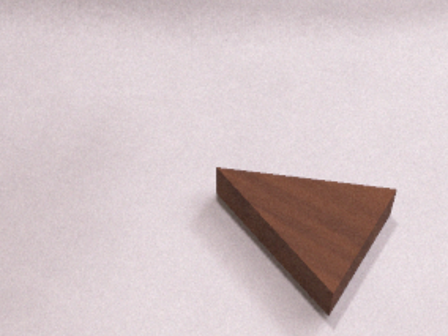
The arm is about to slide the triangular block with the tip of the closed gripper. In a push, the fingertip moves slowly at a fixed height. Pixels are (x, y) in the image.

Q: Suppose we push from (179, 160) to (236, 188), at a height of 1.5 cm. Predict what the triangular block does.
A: It slides along with almost no turn.
